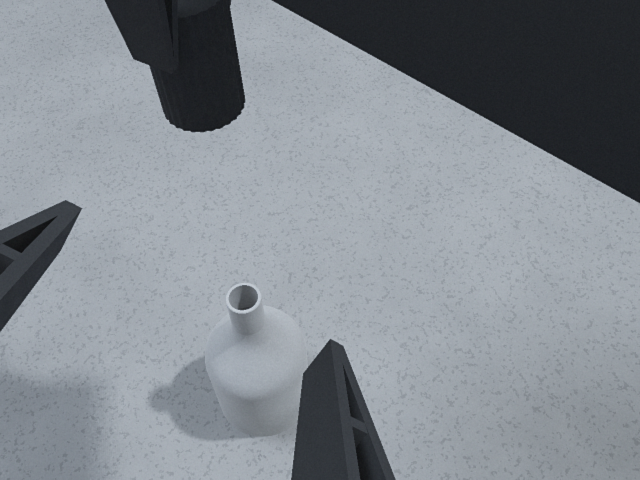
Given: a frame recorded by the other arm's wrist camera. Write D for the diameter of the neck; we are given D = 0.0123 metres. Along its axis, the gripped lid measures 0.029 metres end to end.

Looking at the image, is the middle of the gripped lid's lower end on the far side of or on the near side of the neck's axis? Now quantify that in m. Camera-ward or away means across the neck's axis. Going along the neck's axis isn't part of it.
far side, 0.0006 m
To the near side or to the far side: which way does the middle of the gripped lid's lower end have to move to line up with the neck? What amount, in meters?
near side, 0.0006 m
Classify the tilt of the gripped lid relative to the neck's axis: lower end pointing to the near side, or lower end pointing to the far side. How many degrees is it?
near side, 0.8°
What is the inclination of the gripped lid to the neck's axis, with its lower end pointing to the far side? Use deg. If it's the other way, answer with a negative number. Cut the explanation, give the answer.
-0.8
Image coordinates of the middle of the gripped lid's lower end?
x=204, y=104
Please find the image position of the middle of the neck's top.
x=243, y=297
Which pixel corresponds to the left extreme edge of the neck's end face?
x=225, y=301
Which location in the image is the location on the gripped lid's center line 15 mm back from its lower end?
x=191, y=50
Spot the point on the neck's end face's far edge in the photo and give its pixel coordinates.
x=240, y=282
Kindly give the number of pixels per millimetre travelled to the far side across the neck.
2.5
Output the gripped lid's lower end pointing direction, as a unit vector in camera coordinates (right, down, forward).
[0.04, 0.60, 0.80]
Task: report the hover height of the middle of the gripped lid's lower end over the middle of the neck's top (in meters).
0.0856 m
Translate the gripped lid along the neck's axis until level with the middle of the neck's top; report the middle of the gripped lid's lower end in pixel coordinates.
x=246, y=295
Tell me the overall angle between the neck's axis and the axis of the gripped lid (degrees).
1.1°
